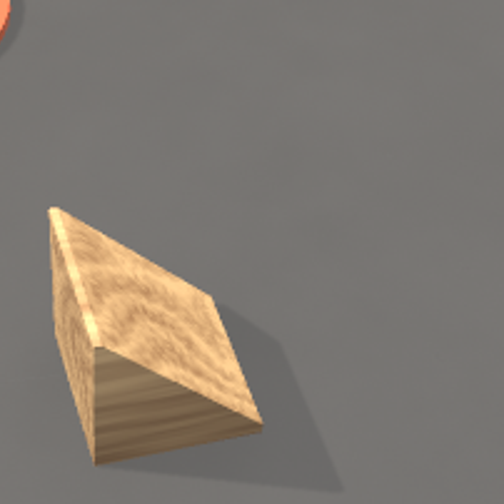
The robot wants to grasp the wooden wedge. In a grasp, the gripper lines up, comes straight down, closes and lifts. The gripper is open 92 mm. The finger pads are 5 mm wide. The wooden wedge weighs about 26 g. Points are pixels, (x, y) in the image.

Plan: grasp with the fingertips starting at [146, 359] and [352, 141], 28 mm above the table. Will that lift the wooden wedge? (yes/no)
no
